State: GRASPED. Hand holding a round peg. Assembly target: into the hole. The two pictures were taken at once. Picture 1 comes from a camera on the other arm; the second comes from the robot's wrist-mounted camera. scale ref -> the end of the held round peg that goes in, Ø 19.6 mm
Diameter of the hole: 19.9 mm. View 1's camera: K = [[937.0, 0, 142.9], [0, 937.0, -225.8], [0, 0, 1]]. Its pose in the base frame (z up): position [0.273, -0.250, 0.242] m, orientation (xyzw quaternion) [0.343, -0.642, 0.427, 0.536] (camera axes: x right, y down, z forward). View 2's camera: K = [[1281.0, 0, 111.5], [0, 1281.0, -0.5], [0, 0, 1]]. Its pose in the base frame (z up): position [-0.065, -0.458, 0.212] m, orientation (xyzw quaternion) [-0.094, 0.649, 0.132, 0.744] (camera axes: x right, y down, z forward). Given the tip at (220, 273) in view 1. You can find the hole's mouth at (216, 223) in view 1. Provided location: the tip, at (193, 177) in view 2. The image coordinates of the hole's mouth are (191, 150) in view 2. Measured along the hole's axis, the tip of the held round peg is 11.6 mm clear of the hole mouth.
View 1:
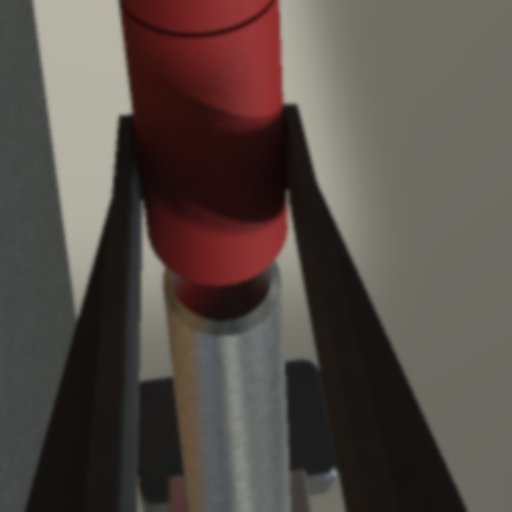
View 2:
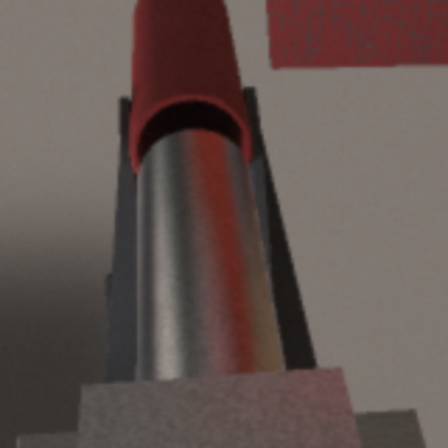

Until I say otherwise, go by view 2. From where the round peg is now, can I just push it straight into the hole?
Yes. It's lined up and straight, so push it straight in.
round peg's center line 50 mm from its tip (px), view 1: (235, 461)
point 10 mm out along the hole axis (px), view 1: (220, 267)
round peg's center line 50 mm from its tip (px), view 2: (207, 340)
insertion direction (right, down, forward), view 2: [0.02, -0.31, 0.95]
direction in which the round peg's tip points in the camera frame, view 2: [0.02, -0.31, 0.95]
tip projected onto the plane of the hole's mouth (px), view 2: (191, 149)
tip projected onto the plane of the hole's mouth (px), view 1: (216, 222)
